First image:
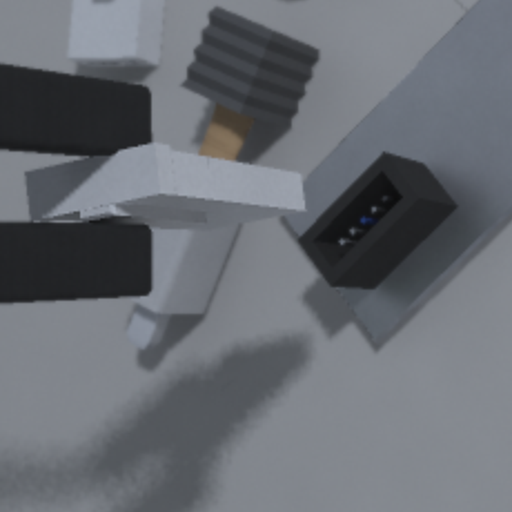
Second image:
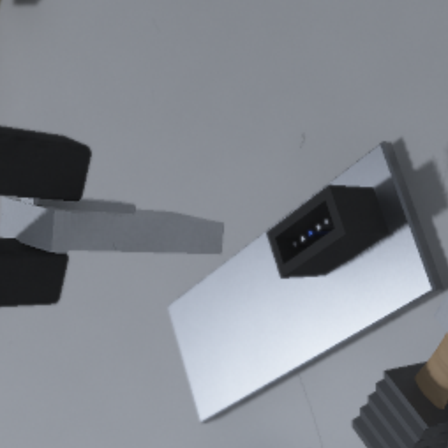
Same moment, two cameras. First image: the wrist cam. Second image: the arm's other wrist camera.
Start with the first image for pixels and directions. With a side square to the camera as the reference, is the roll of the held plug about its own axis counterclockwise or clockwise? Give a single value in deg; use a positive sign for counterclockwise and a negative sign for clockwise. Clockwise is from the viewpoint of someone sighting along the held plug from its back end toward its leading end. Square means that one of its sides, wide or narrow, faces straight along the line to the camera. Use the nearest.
16
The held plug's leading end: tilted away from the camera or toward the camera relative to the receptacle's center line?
away
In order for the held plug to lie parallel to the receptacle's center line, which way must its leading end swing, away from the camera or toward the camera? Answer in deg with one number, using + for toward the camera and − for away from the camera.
3
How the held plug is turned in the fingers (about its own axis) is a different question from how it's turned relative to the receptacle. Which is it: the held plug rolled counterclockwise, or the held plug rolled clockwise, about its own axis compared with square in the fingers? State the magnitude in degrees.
counterclockwise, 10°
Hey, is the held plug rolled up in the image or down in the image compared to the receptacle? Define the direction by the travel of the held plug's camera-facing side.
down
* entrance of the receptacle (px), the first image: [357, 219]
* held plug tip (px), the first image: [253, 202]
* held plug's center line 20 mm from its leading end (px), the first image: [127, 187]
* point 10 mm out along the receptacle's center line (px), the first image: [312, 211]
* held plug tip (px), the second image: [197, 232]
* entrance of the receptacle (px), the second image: [303, 233]
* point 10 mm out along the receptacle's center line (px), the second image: [257, 233]
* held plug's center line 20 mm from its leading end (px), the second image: [62, 225]
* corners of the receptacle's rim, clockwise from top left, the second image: [274, 237], [325, 199], [335, 228], [283, 264]
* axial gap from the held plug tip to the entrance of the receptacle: 21.3 mm
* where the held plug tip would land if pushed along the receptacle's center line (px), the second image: [304, 232]
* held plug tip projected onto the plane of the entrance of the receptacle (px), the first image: [356, 220]
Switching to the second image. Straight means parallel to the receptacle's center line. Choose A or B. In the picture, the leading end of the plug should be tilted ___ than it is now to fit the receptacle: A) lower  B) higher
B
